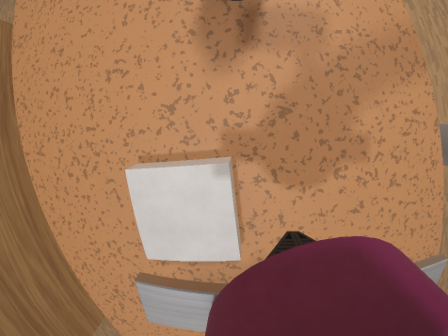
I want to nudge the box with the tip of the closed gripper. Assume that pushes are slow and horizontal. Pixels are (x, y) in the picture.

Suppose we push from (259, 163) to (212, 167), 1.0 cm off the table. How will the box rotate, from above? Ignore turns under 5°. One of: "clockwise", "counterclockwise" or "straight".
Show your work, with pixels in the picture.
In the picture, it goes mostly left.
The center of mass is at (185, 212).
The push's line passes above the center of mass.
Pushing left, above the center of mass, turns it counterclockwise.
Answer: counterclockwise
